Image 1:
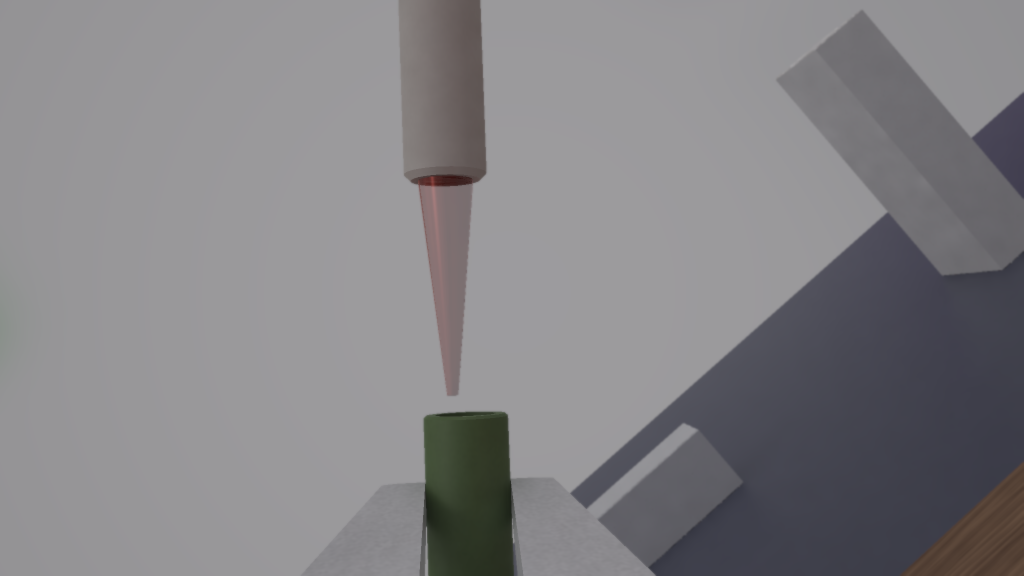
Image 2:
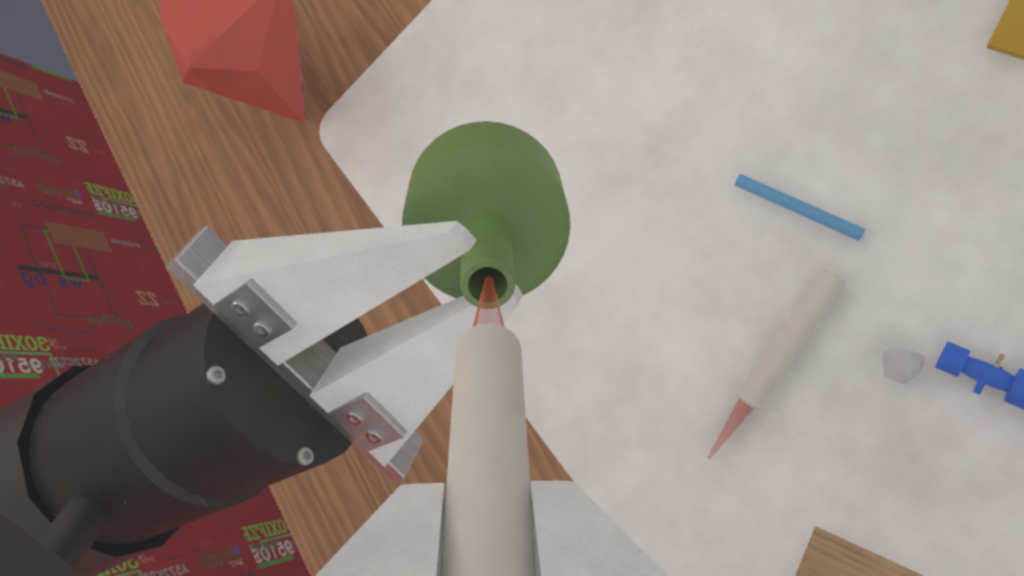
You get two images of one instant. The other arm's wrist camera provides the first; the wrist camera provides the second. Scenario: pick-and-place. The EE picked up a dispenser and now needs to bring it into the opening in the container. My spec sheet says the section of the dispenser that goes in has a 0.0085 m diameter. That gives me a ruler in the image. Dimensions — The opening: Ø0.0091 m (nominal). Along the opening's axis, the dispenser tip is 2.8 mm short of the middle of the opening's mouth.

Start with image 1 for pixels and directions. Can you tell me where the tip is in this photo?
(452, 395)

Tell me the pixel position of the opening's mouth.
(465, 414)

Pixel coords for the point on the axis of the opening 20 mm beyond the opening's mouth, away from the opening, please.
(461, 281)

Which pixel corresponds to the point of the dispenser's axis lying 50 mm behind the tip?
(441, 70)

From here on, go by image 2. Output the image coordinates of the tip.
(488, 279)

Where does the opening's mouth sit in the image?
(487, 285)

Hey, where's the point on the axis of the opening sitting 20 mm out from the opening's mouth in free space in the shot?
(488, 324)

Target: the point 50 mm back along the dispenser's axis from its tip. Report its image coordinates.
(488, 396)

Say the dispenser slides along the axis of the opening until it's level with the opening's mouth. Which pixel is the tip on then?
(488, 274)

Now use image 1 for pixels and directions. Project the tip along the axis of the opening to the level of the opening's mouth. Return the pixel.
(453, 413)

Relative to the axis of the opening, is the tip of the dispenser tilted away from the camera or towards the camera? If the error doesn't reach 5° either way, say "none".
none

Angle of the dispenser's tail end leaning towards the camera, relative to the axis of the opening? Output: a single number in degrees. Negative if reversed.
1

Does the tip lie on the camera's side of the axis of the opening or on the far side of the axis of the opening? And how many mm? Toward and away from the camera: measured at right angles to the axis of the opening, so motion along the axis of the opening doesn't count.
far side, 1.9 mm

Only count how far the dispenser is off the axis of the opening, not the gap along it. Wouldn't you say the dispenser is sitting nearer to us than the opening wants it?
No

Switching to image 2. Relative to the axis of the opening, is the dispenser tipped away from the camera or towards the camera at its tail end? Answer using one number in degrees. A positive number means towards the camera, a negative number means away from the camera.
-1

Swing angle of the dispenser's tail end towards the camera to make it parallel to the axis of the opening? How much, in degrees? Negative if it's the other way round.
1

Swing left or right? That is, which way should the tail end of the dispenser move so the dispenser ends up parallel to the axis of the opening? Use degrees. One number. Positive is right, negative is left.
1
